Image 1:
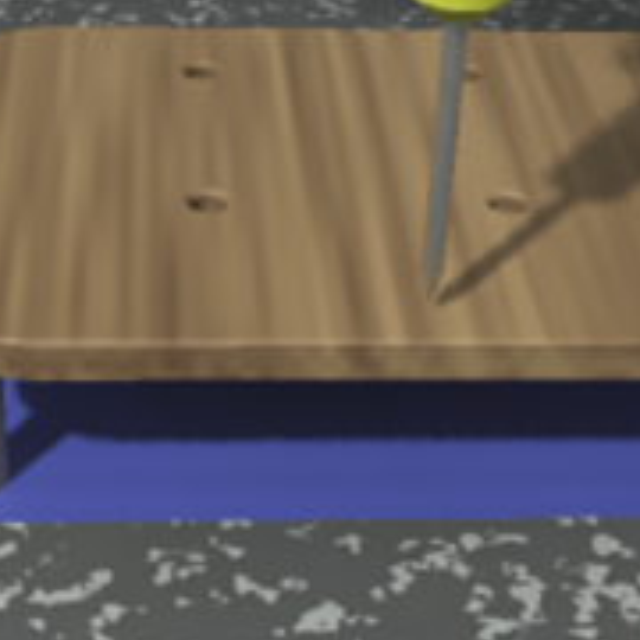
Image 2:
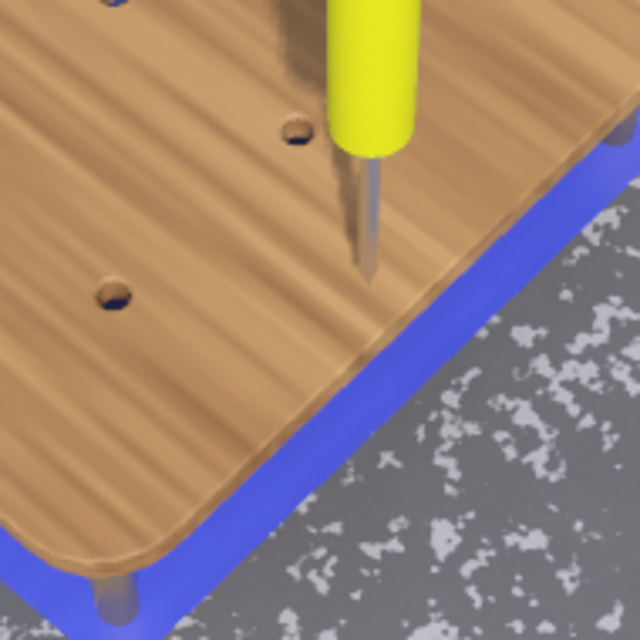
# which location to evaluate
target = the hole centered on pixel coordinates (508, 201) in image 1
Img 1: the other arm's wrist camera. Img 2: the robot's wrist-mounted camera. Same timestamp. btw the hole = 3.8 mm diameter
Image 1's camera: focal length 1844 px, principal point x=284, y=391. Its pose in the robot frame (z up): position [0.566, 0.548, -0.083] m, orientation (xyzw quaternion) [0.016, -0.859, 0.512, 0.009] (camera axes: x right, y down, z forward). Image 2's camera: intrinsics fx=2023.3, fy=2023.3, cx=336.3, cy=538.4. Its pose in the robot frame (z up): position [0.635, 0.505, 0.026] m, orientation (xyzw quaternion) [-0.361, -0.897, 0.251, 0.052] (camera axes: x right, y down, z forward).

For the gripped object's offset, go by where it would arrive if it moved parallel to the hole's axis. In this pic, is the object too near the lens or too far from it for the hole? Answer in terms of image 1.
Too near
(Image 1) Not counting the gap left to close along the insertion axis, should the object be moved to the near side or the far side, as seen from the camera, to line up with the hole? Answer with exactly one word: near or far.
far
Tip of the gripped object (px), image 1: x=429, y=299
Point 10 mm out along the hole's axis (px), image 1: x=519, y=110
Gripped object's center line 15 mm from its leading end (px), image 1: x=443, y=149
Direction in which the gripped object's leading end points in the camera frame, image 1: [-0.04, 0.82, 0.57]
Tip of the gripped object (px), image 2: x=368, y=284
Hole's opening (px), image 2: x=297, y=129
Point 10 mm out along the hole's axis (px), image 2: x=295, y=74
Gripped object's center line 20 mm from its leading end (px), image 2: x=370, y=178
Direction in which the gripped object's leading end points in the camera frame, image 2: [0.00, 0.42, 0.91]
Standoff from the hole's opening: 1 mm
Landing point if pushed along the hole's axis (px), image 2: x=367, y=291
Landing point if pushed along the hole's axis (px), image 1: x=427, y=312
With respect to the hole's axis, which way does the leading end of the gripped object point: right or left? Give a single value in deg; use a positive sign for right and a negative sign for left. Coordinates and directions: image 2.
0
